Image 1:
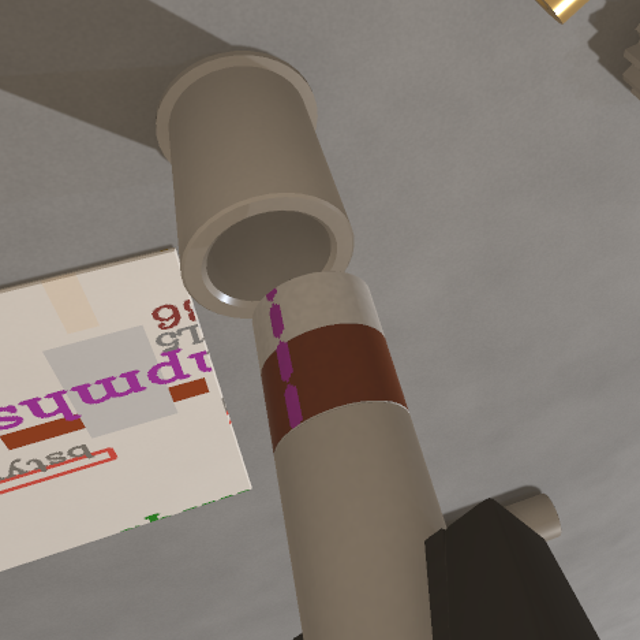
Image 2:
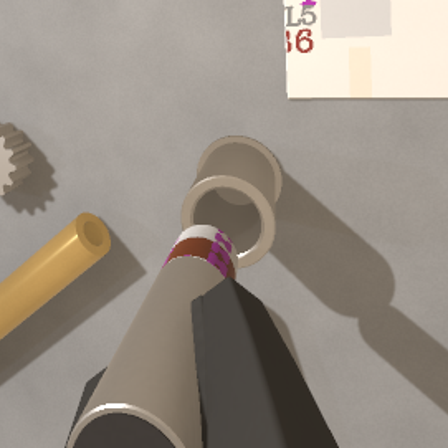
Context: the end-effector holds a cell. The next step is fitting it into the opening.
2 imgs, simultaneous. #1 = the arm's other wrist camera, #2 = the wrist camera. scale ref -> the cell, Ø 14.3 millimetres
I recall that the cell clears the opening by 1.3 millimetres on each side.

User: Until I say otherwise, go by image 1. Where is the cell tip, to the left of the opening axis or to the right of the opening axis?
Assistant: right

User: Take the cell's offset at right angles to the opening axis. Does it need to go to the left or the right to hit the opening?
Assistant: left

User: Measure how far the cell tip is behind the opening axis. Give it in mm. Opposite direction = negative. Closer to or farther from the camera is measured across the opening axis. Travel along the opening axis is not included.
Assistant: -3

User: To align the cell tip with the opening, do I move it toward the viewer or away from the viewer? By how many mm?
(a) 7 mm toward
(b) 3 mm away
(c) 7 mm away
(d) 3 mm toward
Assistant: b

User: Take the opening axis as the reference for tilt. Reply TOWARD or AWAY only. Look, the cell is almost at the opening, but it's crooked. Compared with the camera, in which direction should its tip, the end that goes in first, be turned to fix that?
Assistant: AWAY

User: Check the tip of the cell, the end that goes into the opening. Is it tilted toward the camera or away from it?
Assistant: Toward the camera

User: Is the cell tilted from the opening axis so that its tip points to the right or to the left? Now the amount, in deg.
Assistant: 1.4 degrees right
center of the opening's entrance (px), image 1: x=271, y=261
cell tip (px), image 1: x=312, y=306
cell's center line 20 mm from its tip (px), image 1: x=353, y=479
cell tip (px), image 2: x=205, y=257
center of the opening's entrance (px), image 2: x=226, y=222
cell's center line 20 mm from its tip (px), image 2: x=187, y=309
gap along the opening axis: 11 mm
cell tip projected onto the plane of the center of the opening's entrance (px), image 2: x=213, y=232
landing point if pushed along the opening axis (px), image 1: x=293, y=241

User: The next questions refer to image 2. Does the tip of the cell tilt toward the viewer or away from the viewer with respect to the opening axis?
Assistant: away

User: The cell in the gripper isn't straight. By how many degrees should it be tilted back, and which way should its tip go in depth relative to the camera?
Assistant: 5.3°, tip toward the camera
